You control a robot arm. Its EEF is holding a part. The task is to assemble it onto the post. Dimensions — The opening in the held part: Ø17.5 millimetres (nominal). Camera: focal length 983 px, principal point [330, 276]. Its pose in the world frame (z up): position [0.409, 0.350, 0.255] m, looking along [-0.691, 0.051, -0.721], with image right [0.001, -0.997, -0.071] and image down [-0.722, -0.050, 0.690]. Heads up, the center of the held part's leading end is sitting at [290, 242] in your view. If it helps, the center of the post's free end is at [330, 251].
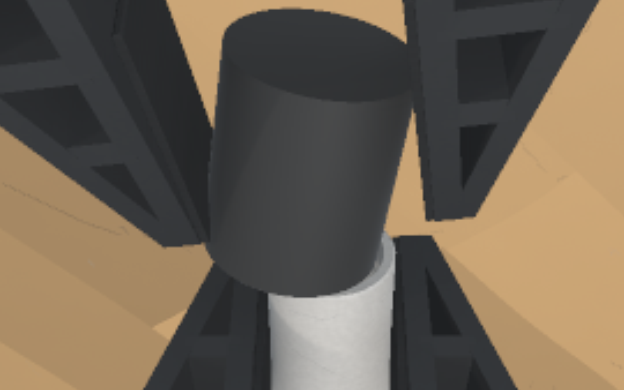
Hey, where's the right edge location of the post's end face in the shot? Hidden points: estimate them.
[395, 250]
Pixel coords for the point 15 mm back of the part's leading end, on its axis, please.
[308, 134]
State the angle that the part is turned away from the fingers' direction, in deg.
25
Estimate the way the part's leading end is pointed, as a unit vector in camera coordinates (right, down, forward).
[-0.16, 0.77, 0.61]
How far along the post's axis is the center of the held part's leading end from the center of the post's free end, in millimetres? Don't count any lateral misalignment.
2.2 mm
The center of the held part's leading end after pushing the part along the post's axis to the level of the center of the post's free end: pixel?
[290, 255]
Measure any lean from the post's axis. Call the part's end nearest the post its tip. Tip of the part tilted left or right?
Left
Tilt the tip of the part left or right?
Right
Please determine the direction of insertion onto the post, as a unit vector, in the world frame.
[-1.00, 0.00, -0.02]
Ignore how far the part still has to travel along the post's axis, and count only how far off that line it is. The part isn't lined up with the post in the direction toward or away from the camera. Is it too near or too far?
Too near
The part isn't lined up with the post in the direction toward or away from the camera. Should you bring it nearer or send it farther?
Farther
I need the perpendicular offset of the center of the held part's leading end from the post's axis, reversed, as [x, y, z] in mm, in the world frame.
[0.0, -4.7, -1.1]
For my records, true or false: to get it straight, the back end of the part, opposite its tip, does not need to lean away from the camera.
True
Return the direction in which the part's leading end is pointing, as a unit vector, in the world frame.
[-0.98, 0.15, 0.10]
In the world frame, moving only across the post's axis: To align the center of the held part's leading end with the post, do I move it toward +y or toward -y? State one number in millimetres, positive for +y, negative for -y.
-4.7
